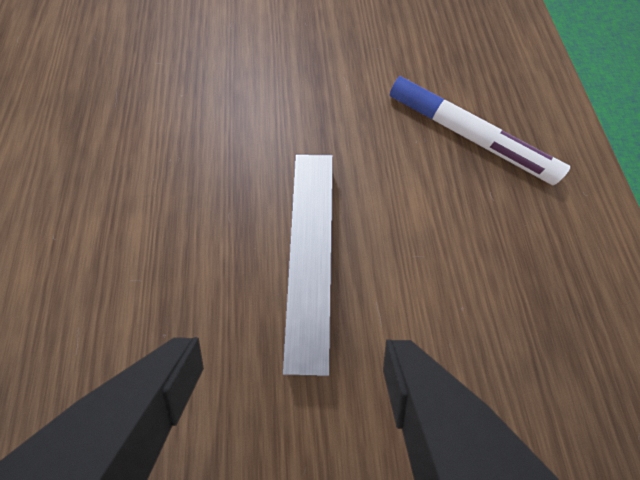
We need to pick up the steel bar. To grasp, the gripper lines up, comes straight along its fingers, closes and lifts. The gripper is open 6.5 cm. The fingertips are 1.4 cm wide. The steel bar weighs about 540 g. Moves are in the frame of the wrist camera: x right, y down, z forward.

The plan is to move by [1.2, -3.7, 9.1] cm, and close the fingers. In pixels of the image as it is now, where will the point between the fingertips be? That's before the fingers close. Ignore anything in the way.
[323, 245]

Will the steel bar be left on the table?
No.
